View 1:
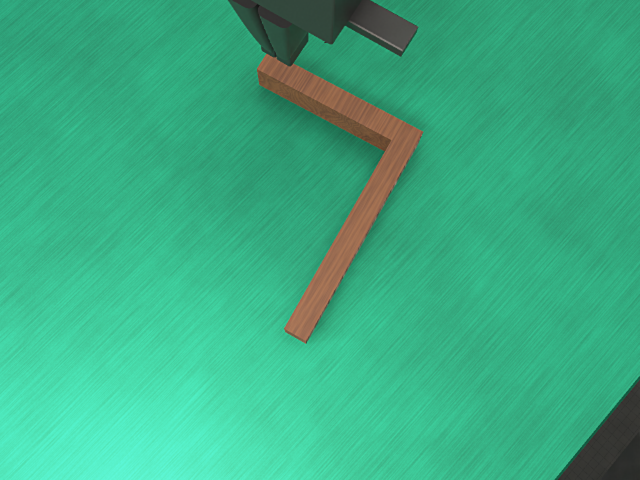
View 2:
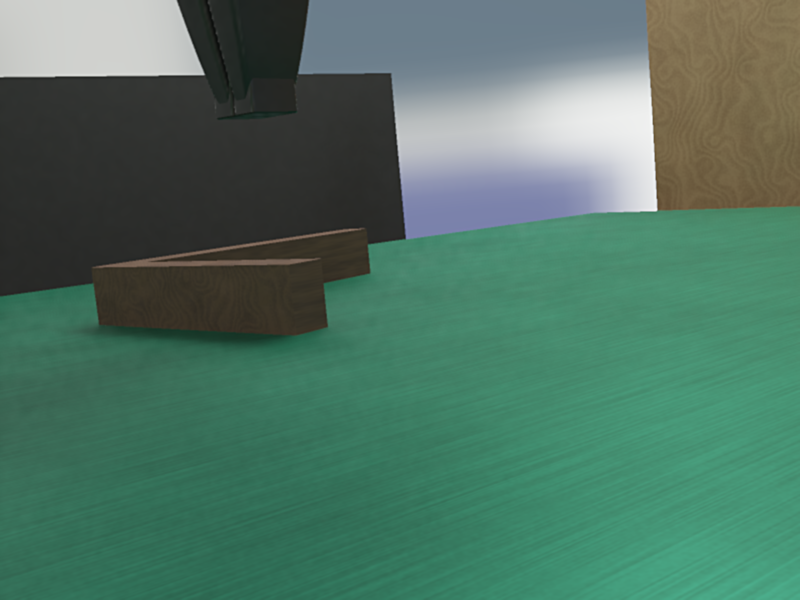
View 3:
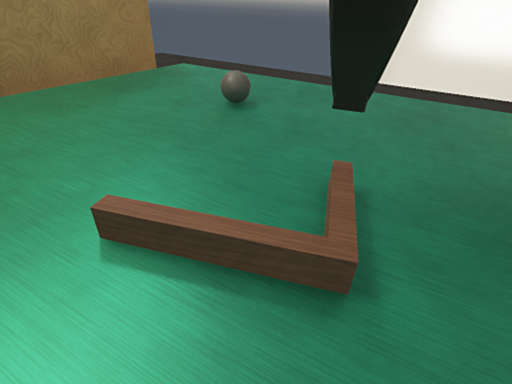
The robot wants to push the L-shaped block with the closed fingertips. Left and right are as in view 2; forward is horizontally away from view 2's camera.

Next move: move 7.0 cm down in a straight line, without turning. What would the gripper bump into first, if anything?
The L-shaped block
